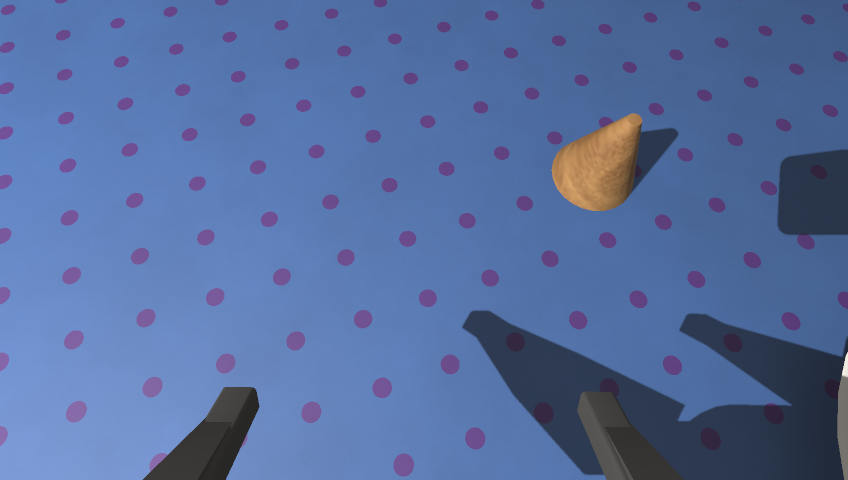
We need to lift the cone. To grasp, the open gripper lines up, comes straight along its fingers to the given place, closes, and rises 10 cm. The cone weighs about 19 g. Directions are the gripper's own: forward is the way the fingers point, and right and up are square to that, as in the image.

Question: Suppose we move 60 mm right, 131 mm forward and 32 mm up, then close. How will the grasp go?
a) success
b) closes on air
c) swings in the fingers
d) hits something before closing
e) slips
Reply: d

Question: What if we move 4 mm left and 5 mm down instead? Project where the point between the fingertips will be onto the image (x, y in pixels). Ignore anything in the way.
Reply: (402, 411)

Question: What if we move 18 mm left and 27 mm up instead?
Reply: (344, 314)

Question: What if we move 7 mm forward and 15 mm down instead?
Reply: (418, 419)

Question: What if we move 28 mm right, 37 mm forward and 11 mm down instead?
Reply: (498, 345)

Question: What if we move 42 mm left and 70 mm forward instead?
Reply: (321, 271)

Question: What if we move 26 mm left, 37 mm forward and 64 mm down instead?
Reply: (354, 448)

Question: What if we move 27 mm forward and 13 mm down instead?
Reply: (419, 367)
